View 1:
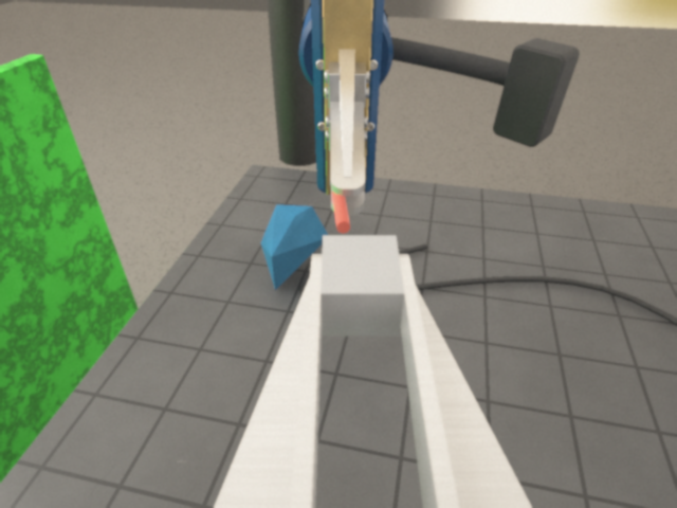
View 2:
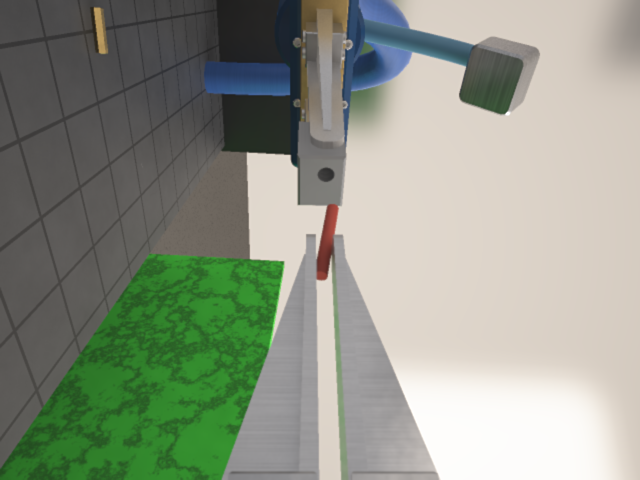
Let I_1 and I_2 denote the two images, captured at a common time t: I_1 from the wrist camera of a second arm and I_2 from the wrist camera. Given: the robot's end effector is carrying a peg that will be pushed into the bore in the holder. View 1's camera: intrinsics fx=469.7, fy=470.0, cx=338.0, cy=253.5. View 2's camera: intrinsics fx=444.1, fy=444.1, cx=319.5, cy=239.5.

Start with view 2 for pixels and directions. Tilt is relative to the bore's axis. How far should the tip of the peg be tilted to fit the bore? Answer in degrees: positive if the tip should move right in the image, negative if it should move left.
-9°

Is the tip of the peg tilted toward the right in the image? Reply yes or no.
yes

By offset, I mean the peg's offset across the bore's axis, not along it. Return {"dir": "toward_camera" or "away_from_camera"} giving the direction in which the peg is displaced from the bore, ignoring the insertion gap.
{"dir": "away_from_camera"}

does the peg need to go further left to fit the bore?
yes

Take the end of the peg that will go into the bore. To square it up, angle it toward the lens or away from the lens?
Away from the lens

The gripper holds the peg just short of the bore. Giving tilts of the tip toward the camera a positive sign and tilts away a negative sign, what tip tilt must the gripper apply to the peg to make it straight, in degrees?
-3°

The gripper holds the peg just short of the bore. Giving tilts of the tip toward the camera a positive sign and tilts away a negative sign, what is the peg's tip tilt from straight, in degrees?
+3°
